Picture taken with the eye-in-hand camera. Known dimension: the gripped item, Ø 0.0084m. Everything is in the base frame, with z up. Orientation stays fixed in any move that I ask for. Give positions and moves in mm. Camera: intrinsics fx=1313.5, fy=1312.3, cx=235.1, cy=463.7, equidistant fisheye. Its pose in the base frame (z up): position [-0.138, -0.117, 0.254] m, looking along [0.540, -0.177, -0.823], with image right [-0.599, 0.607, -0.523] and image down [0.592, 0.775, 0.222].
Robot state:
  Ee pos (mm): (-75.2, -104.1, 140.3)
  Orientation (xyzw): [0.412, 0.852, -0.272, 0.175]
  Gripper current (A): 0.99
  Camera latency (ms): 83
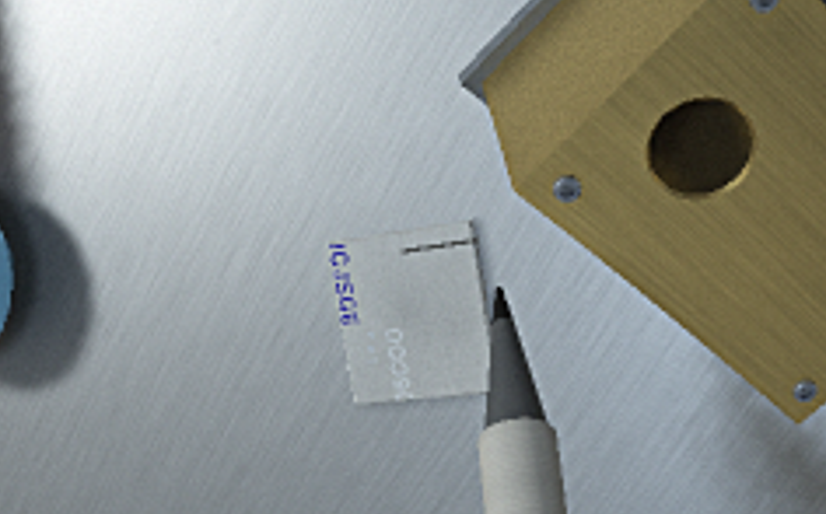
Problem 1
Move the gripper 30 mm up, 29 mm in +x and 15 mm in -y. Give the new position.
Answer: (-46.2, -119.1, 170.3)
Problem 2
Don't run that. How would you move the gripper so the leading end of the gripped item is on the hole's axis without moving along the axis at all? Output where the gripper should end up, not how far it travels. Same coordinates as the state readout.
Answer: (-95.3, -80.9, 122.0)
